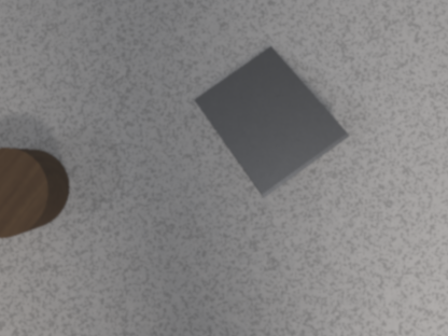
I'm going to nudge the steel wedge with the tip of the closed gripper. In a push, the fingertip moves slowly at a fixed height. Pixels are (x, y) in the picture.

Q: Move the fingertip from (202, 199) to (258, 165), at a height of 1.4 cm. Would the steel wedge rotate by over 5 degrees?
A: Yes.
